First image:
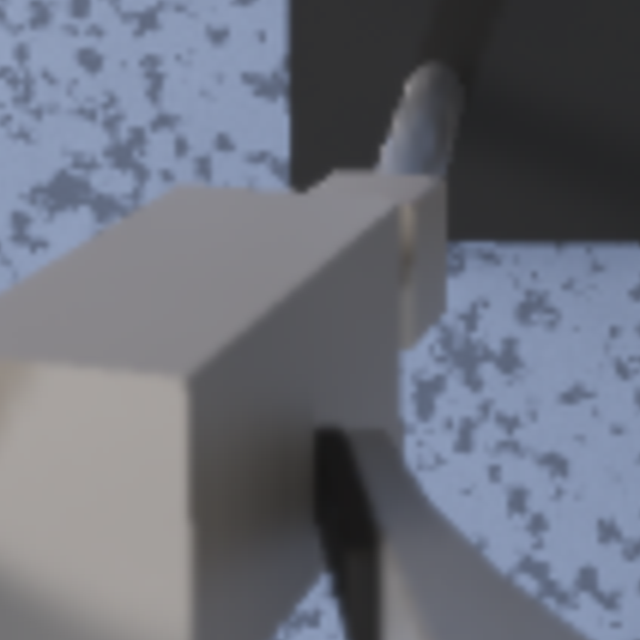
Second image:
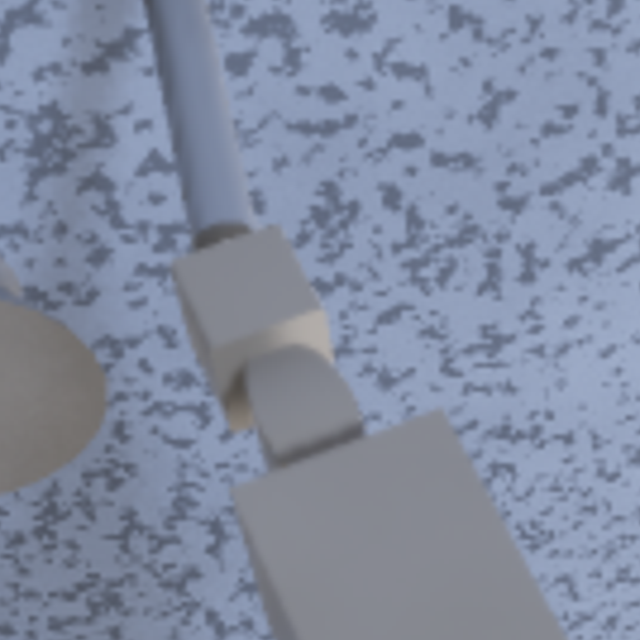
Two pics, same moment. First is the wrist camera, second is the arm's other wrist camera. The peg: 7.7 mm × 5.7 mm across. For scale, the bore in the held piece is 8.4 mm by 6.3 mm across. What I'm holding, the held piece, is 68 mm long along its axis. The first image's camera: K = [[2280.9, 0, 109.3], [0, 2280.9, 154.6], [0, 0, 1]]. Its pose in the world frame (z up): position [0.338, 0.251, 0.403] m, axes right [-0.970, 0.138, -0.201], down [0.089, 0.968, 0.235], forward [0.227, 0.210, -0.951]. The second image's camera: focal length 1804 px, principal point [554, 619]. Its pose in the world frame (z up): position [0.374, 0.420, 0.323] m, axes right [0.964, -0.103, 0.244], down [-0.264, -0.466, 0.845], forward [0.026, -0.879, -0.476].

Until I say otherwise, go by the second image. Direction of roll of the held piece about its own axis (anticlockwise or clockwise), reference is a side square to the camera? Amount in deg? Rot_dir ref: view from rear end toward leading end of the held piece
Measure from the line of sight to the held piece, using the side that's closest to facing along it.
clockwise, 8°

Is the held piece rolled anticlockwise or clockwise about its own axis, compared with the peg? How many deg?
0°

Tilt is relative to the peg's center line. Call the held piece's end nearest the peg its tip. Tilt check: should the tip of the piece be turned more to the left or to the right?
right

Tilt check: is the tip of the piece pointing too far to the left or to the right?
left

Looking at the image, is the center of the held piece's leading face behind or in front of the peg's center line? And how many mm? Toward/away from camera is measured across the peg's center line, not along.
0 mm

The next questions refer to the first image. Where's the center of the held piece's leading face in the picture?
[389, 243]

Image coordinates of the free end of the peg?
[392, 235]

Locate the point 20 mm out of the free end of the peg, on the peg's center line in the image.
[370, 306]

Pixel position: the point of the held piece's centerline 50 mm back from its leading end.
[168, 436]

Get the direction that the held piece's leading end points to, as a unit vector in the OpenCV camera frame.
[0.39, -0.21, 0.90]

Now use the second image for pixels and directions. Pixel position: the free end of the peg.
[227, 253]

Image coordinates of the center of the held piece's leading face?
[233, 285]

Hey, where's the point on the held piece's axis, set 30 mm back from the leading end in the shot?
[370, 562]

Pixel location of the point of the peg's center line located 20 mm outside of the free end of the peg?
[267, 440]

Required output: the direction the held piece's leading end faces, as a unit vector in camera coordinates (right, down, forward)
[-0.43, -0.80, 0.43]

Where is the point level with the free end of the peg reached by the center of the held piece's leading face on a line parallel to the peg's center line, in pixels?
[227, 255]

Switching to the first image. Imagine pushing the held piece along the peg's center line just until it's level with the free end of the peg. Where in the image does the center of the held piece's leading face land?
[393, 232]

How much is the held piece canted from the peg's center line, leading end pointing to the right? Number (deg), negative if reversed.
11

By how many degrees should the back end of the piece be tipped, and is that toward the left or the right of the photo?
11°, toward the right.
